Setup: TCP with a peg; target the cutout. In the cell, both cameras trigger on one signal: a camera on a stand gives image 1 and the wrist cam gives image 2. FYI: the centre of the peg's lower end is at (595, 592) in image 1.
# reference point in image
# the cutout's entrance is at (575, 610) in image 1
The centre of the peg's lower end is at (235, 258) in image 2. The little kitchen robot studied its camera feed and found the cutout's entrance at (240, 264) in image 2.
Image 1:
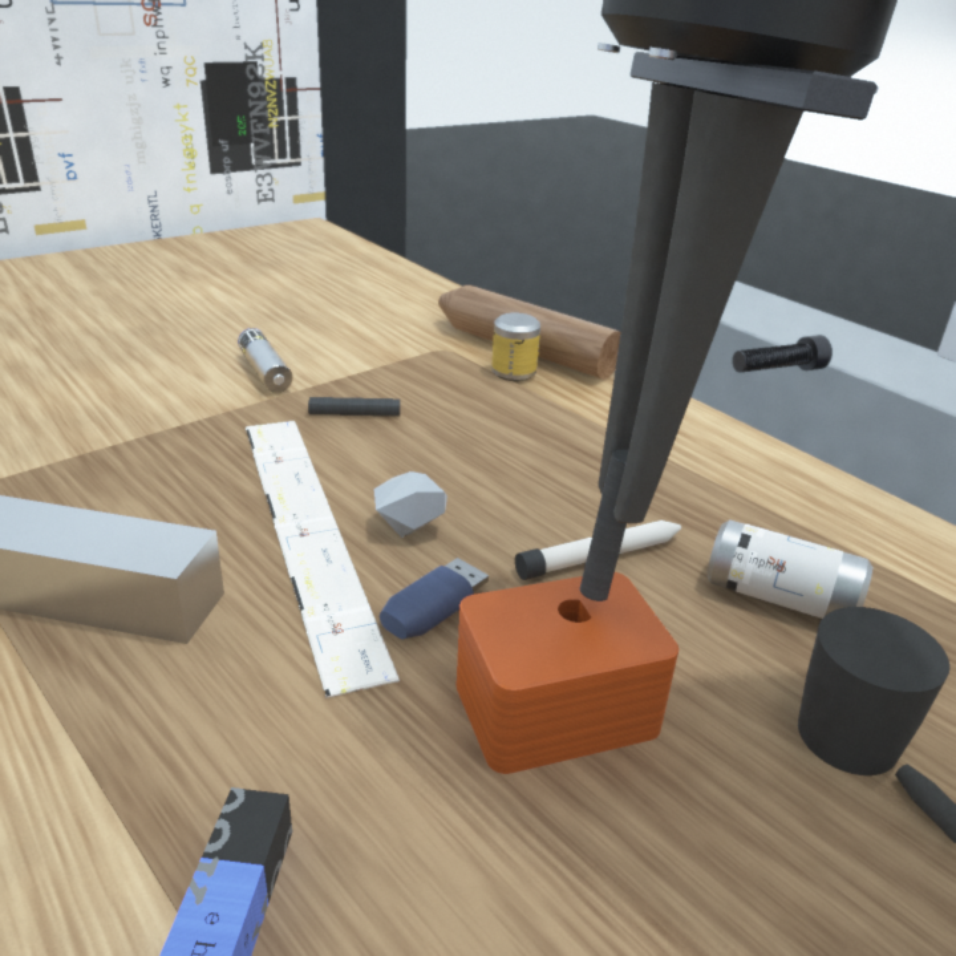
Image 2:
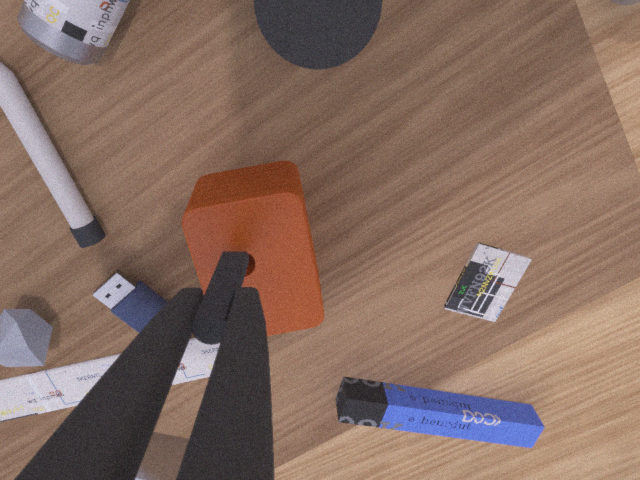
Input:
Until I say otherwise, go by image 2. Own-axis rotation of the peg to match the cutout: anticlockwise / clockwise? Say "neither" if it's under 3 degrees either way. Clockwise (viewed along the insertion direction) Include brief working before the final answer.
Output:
Across its tip, its midline runs from (221, 258) to (249, 258)
Matched to the cutout, that would run from (221, 260) to (248, 256)
So it's rolled about 9° clockwise
=> Anticlockwise
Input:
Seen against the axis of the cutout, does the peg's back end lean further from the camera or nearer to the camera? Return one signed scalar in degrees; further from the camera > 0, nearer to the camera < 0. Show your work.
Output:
Tip at (235, 258)
30 mm back along its center line: (218, 305)
If it were straight, that would be at (226, 316)
The difference has a component of 9.1 px nearer to the camera
At about 3.26 px/mm, that's 9.1 / 3.26 = 2.8 mm
Its back end leans asin(2.8 / 30) = 5° that way, so its tip points further from the camera
=> -5
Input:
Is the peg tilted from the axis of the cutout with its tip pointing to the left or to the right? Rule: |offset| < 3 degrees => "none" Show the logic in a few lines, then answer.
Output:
Tip at (235, 258)
30 mm back along its center line: (218, 305)
If it were straight, that would be at (226, 316)
The difference has a component of 9.5 px to the left
At about 3.99 px/mm, that's 9.5 / 3.99 = 2.4 mm
Its back end leans asin(2.4 / 30) = 5° that way, so its tip points to the right
=> Right
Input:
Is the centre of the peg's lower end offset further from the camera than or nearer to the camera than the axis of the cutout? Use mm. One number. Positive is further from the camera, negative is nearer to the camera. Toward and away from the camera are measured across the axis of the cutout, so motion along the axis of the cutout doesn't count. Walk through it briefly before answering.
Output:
Image 2: tip at (235, 258), cutout at (240, 264)
Image 1: tip at (595, 592), cutout at (575, 610)
Let g be the gap along the axis, d the offset away from image 2's camera, and s the offset to the right in image 2
s ≈ -1.8 mm
In image 2 it looks -1.5 mm out along the axis: 0.5 g + 0.87 d + 0.01 s = -1.5
In image 1 it looks 5.7 mm out along the axis: 0.77 g - 0.09 d - 0.63 s = 5.7
Solving: g = 5.4 mm, d = -4.8 mm
=> -4.8
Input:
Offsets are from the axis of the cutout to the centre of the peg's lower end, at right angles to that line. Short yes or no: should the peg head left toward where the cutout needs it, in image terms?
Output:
No
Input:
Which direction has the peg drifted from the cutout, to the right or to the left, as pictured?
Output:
It has drifted to the left.
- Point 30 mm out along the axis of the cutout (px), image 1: (588, 520)
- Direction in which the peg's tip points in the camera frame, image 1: [-0.15, 0.88, 0.45]
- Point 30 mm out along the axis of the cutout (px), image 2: (233, 319)
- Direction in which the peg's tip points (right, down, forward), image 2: [-0.01, -0.36, 0.93]
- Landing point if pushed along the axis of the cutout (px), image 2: (236, 250)
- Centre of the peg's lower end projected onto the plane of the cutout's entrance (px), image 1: (592, 607)
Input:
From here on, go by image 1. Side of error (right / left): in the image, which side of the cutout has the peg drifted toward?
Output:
Right
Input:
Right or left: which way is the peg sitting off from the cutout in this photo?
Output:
right
